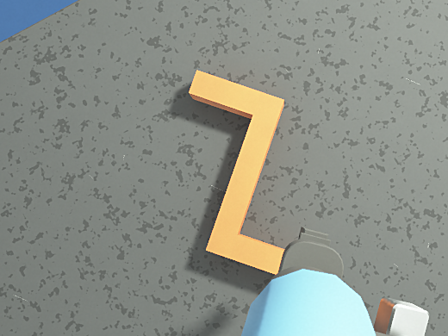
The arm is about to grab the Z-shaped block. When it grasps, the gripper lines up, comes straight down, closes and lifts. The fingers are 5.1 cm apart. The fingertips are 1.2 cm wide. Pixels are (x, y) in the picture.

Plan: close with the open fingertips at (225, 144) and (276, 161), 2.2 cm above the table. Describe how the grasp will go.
It's held firmly, and lifts cleanly.
